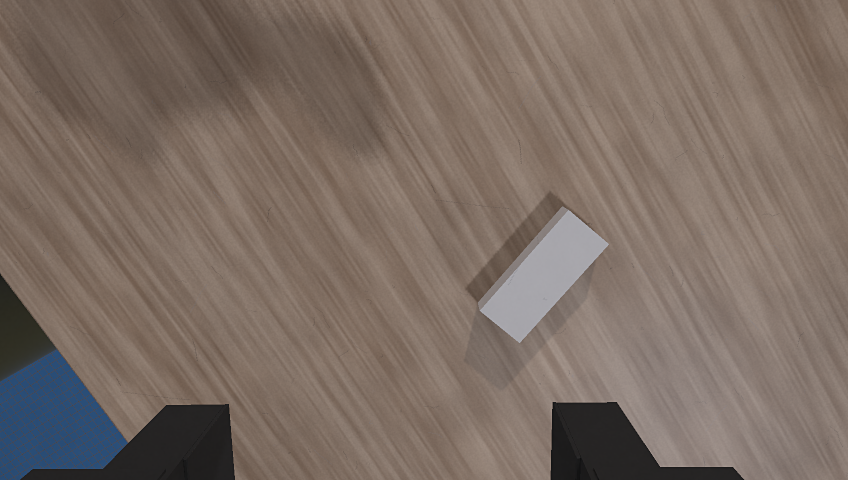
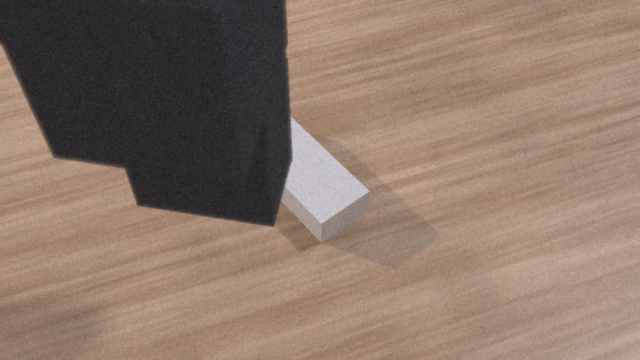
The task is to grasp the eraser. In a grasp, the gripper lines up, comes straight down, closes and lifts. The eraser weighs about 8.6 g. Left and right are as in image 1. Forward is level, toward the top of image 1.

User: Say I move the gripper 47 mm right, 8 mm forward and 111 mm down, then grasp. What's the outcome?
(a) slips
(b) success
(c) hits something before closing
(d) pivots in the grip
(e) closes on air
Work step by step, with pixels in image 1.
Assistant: Open fingertips: [451, 278] and [620, 277]
Their height above the table: 4 mm
Way in: clear.
The fingers overlap it by 7 mm from their tips.
Width at the pads: 42 mm
Once gripped, the pads press on it head-on.
Weight: about 8.6 g
Center of mass: [541, 274], 3 mm horizontally from the middle of where it's gripped
The pads can hold that.
Answer: b
